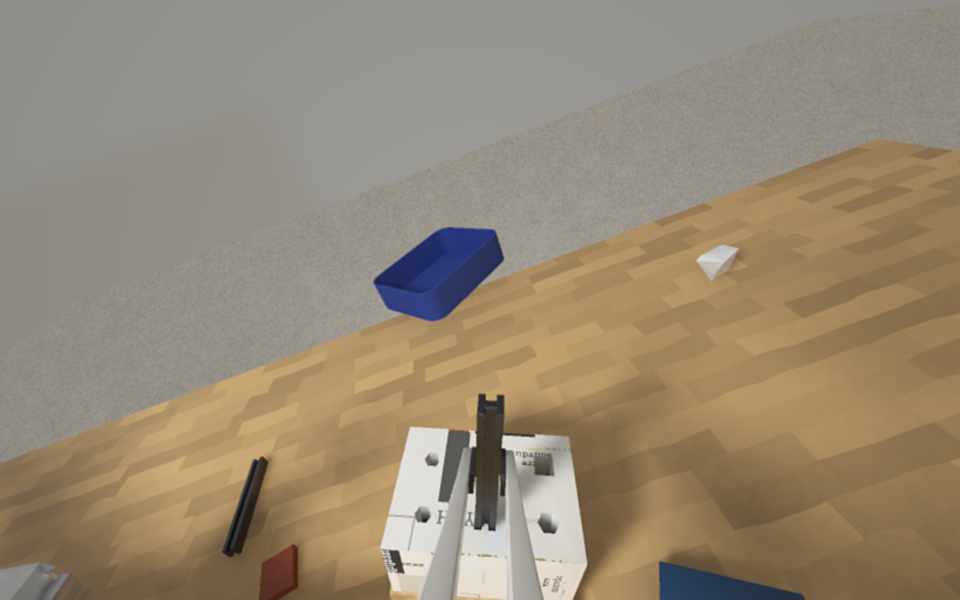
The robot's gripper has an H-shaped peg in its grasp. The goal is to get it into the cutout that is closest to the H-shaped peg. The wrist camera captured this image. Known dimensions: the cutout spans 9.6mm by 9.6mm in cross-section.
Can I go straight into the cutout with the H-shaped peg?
Yes. It's lined up and straight, so slide it straight in.
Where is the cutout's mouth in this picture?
x=485, y=518
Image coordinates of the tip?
x=485, y=518
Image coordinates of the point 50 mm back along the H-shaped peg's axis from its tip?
x=488, y=451
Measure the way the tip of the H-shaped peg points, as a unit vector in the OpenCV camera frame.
[-0.01, 0.81, 0.58]
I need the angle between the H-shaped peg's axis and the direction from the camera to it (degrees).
25°
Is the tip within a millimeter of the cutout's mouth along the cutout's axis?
Yes
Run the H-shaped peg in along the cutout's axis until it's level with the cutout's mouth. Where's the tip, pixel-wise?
x=485, y=518
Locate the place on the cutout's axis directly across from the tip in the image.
x=485, y=518
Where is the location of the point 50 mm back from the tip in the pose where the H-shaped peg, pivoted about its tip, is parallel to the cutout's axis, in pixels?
x=488, y=451
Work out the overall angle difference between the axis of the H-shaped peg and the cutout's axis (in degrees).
0°
